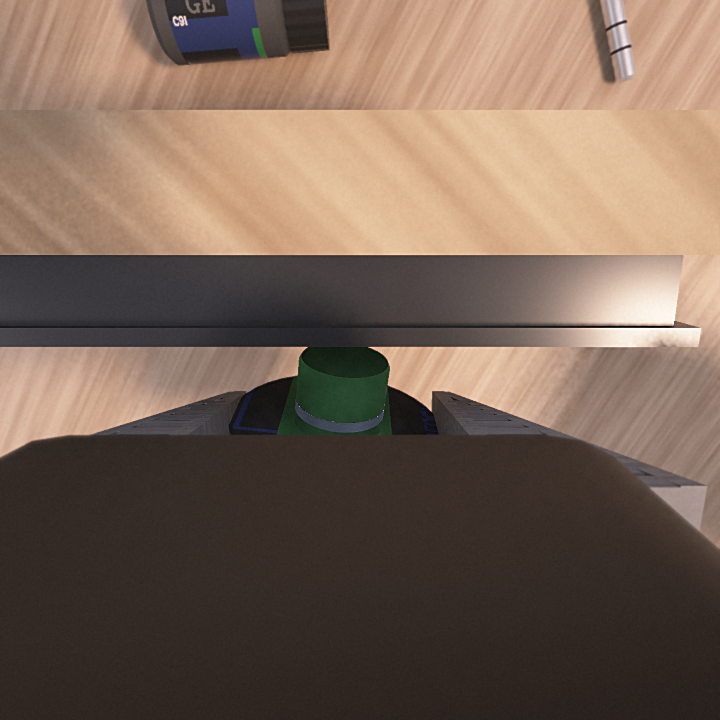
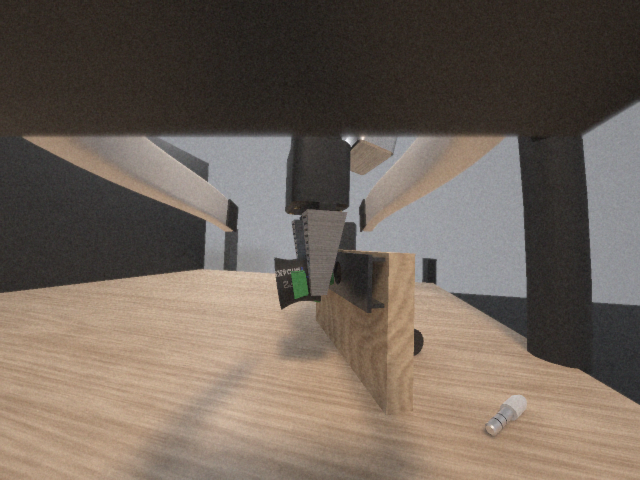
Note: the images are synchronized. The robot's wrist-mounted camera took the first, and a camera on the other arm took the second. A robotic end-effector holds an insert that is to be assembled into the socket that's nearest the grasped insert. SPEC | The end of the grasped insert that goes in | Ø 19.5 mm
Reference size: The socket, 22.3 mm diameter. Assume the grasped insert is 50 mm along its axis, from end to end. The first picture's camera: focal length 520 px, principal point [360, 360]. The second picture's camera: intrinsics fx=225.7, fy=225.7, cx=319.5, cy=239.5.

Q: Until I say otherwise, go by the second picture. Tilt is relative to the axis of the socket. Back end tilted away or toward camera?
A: away
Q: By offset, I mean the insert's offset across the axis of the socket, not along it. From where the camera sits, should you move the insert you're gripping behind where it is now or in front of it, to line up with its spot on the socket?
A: Behind
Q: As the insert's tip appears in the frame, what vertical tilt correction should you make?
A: Tip tilted down
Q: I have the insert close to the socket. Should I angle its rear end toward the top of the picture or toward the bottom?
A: Top
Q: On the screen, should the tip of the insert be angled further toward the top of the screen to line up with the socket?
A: No
